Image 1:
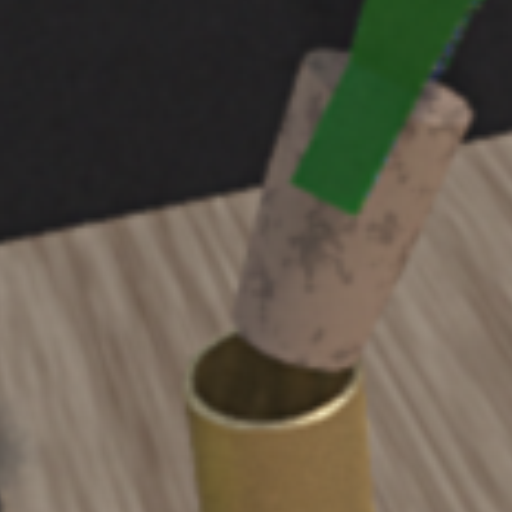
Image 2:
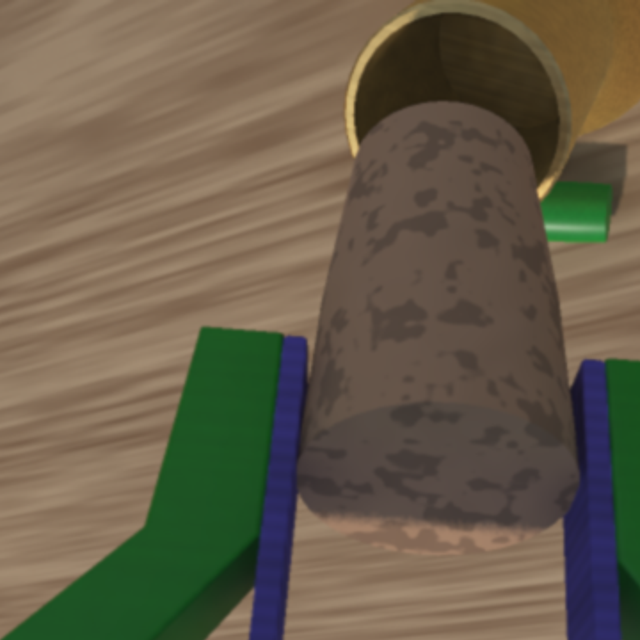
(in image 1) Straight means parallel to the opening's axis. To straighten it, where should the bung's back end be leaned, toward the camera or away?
It should be leaned toward the camera.
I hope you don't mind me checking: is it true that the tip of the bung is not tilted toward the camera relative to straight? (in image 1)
No
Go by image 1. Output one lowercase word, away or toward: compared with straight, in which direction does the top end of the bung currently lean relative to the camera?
away
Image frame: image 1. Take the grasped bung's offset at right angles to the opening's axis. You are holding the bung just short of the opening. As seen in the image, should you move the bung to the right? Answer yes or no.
No
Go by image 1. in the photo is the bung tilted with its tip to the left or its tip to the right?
left
